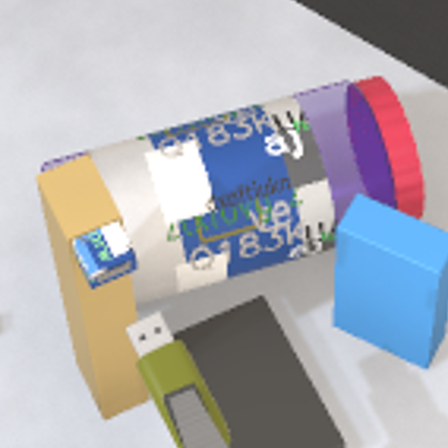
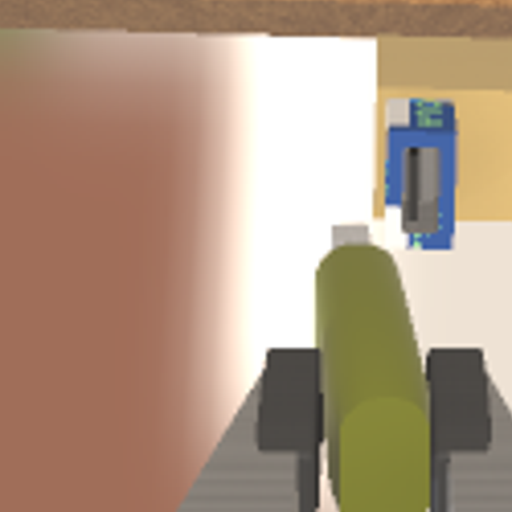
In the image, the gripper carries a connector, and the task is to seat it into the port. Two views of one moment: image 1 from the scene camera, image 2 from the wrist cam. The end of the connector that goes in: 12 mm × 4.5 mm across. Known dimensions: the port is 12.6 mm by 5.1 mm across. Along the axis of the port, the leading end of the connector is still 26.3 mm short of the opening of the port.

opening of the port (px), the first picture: (113, 272)
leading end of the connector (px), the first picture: (142, 321)
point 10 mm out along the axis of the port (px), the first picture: (125, 295)
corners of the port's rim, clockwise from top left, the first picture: (95, 275), (130, 260), (131, 268), (97, 283)
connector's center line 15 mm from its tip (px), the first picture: (163, 361)
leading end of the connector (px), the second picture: (349, 269)
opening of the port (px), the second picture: (420, 190)
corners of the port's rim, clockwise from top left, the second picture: (404, 146), (441, 147), (437, 234), (401, 233)
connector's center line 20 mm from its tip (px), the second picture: (362, 340)
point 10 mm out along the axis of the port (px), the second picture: (422, 218)
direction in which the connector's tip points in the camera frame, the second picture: [-0.09, -0.17, 0.98]
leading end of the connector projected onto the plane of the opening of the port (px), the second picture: (353, 192)
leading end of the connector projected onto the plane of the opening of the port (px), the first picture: (110, 258)
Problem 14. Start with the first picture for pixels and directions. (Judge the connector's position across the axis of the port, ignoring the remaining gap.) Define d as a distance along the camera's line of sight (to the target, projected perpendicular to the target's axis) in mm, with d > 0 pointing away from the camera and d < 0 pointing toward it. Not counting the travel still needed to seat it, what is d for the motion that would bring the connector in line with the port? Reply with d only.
9.3
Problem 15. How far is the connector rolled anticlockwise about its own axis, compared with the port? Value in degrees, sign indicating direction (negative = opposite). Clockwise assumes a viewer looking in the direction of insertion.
2
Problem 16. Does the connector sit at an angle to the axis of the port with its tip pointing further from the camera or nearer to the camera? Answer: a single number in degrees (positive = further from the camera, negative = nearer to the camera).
-5
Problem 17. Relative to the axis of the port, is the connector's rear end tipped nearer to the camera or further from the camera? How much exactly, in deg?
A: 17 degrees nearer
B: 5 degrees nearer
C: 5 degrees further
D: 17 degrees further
C
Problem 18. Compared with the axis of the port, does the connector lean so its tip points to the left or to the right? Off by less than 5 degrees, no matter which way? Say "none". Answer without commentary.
none
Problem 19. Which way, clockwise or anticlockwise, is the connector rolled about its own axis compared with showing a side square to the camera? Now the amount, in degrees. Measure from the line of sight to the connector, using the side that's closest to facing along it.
Unclear from this view: somewhere between 33 degrees clockwise and 7 degrees anticlockwise. A closer look or another angle would help.
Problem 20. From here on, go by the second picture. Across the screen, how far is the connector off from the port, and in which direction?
9.4 mm to the left
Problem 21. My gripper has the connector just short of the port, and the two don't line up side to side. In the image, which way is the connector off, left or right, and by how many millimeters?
Left, 9.4 mm
